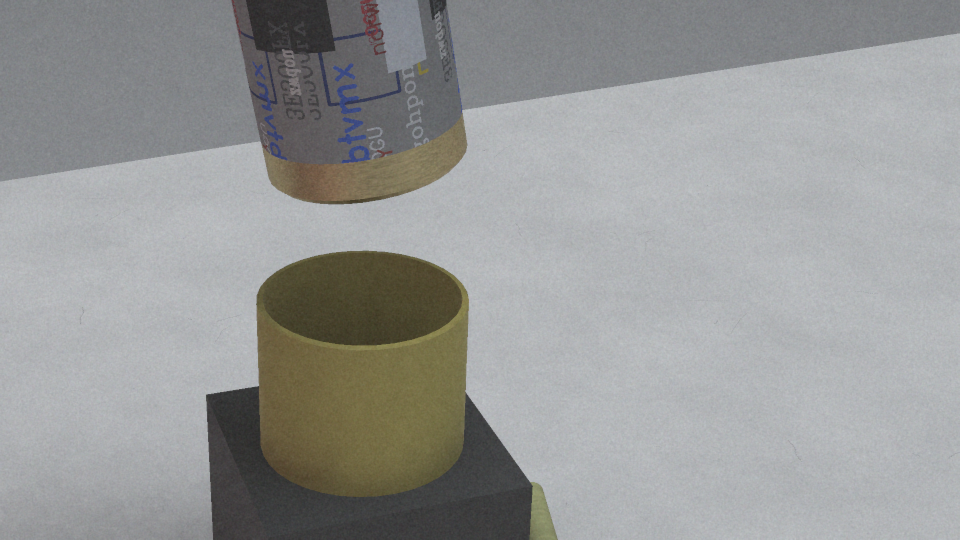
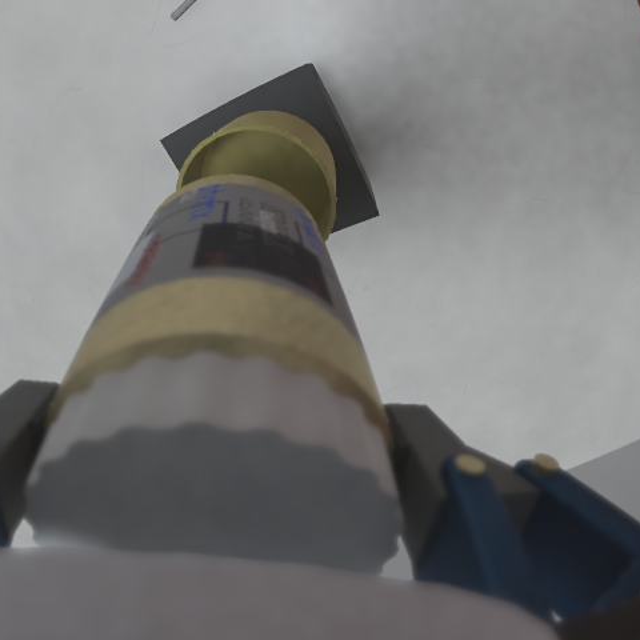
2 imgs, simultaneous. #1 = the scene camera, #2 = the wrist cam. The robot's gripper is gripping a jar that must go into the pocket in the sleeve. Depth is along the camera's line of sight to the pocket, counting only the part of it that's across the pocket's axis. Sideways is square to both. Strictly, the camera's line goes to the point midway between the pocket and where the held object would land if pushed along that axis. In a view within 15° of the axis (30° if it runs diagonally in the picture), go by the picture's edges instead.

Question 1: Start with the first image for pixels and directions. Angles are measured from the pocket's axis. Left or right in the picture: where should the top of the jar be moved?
Right
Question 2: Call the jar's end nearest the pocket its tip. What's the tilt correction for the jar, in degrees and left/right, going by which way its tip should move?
10° left
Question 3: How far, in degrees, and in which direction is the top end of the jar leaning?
10° to the left
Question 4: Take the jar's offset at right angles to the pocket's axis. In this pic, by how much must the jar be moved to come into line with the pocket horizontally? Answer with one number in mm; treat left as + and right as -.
+2 mm
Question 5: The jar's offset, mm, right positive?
2 mm
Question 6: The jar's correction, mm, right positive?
-2 mm
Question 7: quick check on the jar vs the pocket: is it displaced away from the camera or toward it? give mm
away from the camera, 6 mm
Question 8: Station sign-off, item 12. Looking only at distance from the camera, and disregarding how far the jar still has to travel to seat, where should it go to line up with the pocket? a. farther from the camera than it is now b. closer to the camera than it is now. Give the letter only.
b
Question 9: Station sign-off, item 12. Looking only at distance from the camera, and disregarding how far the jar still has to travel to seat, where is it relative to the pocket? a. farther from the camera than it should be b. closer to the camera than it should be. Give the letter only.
a
